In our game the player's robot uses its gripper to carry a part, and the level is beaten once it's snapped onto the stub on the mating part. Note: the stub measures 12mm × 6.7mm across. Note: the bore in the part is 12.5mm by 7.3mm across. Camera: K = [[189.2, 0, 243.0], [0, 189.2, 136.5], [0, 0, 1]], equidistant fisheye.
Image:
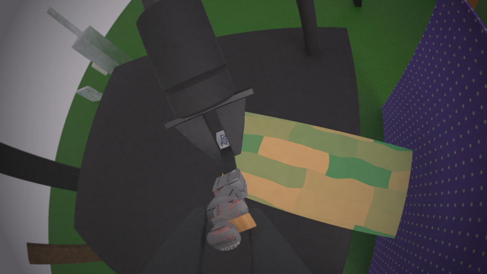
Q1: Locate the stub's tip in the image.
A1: (230, 174)

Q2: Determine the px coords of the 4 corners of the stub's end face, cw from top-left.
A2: (223, 173), (235, 169), (238, 174), (225, 178)

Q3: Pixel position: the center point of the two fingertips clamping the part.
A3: (227, 211)

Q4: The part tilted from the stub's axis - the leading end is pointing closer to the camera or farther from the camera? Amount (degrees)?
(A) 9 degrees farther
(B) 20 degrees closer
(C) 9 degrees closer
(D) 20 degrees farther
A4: D

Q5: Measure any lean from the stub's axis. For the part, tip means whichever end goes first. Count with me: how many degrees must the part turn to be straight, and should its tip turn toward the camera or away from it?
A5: 20 degrees, toward the camera.

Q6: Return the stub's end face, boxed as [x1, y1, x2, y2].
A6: [223, 169, 238, 178]

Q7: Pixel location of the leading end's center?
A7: (231, 181)

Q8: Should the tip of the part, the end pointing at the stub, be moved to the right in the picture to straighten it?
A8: No

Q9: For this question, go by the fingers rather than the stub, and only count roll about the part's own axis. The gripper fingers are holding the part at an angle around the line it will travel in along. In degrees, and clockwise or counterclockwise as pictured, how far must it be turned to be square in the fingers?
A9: 27 degrees, clockwise

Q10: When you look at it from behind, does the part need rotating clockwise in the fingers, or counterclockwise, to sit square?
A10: clockwise

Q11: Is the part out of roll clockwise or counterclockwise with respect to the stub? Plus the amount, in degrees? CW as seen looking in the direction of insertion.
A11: 6 degrees counterclockwise

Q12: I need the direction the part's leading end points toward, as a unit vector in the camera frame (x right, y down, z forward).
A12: [-0.01, -0.14, 0.99]

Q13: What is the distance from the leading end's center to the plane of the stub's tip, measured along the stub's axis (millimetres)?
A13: 9.9

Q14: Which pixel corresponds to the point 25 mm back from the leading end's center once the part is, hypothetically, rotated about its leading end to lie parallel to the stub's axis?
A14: (234, 202)

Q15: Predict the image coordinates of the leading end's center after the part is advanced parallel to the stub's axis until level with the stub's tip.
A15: (230, 174)
